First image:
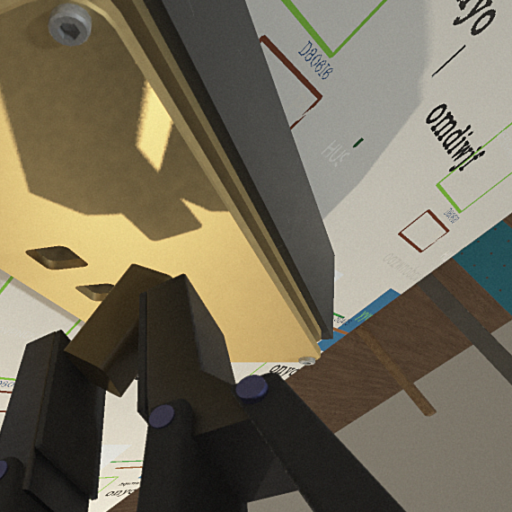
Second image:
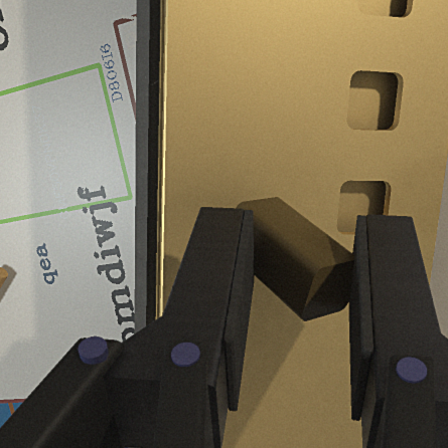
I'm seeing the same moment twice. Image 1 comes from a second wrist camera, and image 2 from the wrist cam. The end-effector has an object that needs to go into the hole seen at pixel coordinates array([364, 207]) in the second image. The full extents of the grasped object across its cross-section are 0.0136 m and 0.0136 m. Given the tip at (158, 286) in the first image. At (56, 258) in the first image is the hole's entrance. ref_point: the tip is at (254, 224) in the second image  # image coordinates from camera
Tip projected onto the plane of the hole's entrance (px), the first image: (163, 242)
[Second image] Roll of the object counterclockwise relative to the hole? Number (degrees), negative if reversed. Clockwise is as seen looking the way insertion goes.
-1
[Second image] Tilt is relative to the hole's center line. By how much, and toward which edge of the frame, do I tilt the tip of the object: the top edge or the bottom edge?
19° toward the bottom edge
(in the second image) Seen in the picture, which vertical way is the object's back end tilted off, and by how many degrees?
Down, 19°
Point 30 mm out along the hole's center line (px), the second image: (421, 235)
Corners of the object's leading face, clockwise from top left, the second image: (236, 202), (283, 196), (270, 244), (225, 253)
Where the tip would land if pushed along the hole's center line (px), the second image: (242, 213)
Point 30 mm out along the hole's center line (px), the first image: (41, 360)
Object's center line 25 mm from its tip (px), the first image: (99, 365)
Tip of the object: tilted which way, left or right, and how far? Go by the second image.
21° to the left
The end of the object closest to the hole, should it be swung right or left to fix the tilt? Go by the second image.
It should be swung right.
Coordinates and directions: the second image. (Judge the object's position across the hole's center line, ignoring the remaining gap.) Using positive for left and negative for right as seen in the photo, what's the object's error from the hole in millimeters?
+33.2 mm
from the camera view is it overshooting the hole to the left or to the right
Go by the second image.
to the left
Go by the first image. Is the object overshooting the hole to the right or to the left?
right
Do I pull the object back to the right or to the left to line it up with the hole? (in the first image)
left
